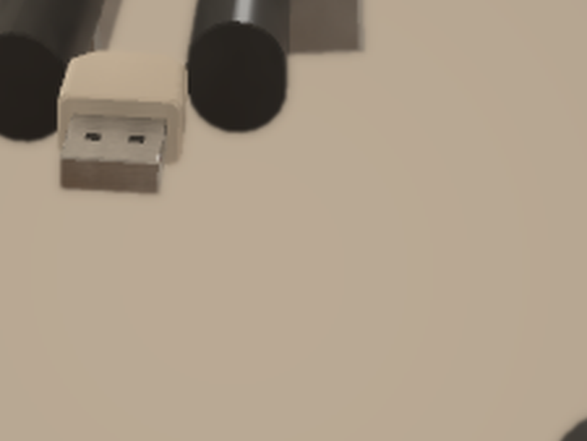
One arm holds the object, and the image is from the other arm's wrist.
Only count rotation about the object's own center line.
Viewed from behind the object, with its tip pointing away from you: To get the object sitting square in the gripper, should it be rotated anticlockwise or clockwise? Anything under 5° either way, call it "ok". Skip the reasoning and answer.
Clockwise
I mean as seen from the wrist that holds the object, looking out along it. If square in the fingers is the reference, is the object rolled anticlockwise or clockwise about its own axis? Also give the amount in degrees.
Anticlockwise, 7°
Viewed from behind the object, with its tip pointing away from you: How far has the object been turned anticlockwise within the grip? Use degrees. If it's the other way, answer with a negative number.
7
